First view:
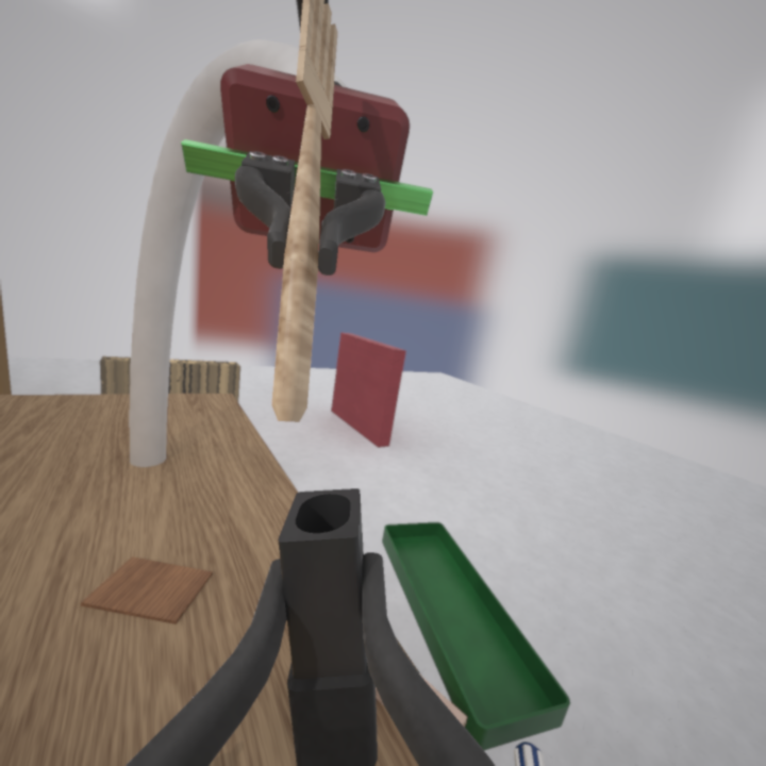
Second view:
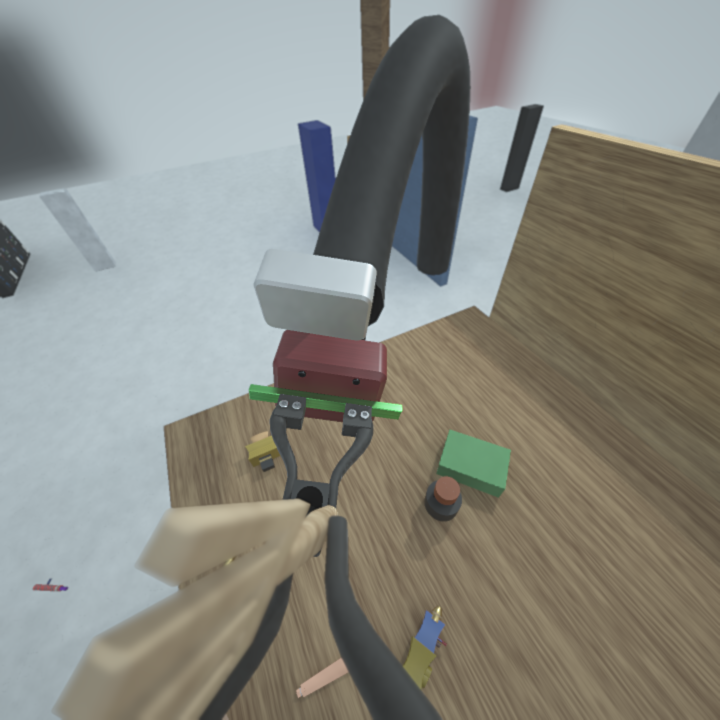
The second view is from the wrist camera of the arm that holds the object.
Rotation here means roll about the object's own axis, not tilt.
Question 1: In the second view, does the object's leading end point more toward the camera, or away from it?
away
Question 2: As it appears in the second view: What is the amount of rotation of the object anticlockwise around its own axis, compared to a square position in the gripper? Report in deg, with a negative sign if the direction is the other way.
-25.3
